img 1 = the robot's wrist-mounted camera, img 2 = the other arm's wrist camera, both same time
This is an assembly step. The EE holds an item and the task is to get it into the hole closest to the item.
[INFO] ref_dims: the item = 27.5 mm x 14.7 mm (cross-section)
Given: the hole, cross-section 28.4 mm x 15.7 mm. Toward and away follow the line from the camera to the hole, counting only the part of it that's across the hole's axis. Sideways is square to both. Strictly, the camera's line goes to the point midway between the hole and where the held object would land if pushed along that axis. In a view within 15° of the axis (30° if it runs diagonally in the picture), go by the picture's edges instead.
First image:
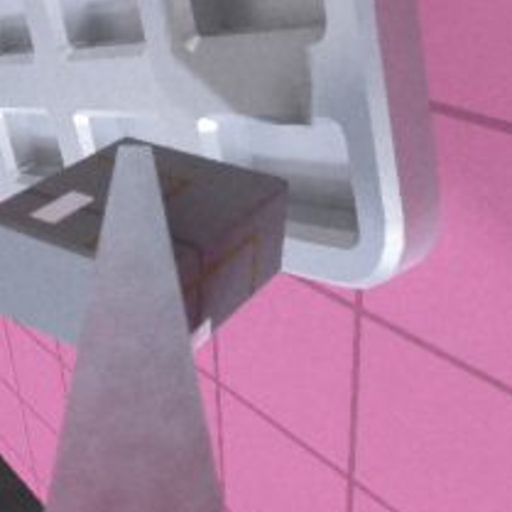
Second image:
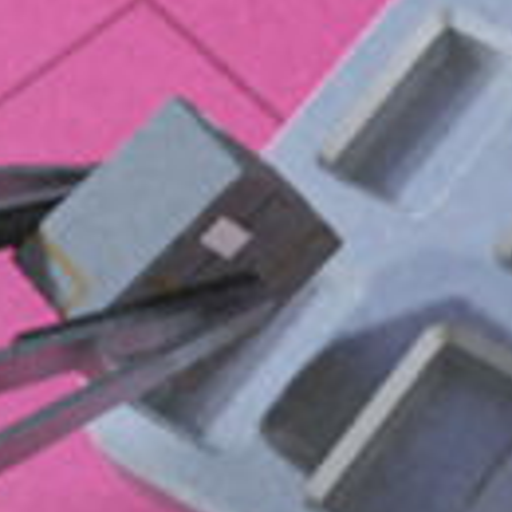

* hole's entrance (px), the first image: [272, 177]
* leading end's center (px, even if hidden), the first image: [201, 201]
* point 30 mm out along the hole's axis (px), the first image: [109, 247]
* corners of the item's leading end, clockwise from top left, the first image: [128, 138], [286, 181], [278, 267], [128, 218]
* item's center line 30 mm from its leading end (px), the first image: [71, 291]
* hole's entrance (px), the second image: [245, 338]
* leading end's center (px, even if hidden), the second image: [235, 282]
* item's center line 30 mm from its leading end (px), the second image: [131, 217]
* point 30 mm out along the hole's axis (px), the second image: [198, 213]
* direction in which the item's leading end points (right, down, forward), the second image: [0.25, 0.24, 0.94]
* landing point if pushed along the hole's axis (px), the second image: [254, 334]
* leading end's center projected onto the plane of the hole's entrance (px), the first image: [267, 173]
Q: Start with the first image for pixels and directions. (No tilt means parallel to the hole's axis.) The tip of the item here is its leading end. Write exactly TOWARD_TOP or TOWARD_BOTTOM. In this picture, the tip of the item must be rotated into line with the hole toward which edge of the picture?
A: TOWARD_BOTTOM
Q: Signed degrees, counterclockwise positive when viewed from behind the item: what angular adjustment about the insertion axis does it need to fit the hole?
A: +17
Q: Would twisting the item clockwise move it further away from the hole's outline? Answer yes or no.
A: Yes
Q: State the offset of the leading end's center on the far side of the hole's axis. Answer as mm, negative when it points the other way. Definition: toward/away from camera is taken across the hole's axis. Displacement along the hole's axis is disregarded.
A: +0.8
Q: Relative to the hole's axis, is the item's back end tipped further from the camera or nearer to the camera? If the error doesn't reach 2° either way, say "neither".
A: nearer
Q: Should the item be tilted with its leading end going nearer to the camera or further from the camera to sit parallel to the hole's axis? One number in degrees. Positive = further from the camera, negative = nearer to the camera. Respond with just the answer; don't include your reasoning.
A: -18
